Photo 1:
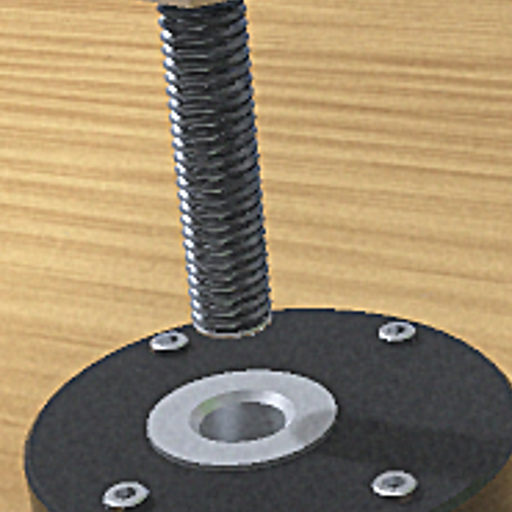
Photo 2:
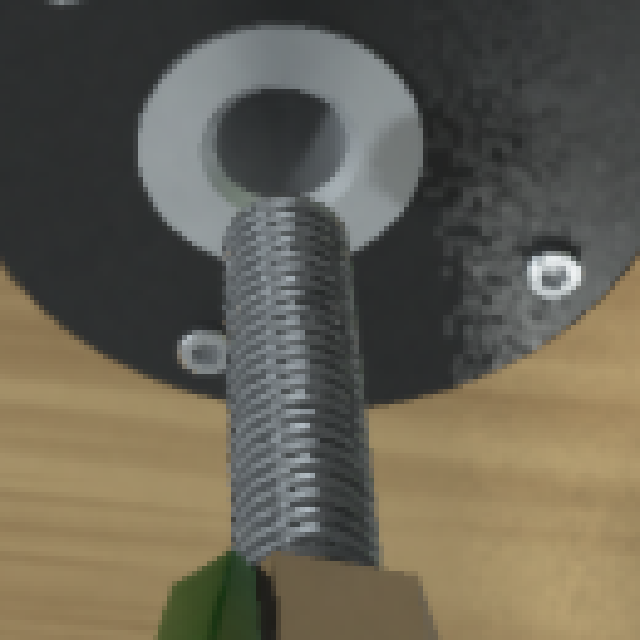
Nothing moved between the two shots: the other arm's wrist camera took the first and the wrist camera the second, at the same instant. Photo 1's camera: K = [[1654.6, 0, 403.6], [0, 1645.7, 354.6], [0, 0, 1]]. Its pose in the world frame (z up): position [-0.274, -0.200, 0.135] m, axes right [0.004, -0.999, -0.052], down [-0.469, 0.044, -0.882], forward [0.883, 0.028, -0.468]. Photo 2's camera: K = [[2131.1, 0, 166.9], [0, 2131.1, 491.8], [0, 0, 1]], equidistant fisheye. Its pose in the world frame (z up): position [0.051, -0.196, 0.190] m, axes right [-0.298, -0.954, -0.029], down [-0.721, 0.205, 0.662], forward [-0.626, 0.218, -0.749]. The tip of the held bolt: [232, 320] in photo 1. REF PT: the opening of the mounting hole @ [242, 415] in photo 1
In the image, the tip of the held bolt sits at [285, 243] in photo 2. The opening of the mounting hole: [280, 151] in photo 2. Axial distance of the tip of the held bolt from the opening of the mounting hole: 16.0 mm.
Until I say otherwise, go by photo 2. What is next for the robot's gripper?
It's lined up and straight, so guide it straight in.
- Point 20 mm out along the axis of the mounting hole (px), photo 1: [228, 296]
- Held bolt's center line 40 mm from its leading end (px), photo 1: [207, 59]
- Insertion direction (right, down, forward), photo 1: [0.05, 0.88, 0.47]
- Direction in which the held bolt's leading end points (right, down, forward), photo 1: [0.03, 0.86, 0.50]
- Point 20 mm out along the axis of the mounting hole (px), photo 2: [284, 269]
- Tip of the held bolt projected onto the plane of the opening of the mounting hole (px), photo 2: [282, 150]
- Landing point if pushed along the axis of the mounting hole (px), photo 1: [243, 415]
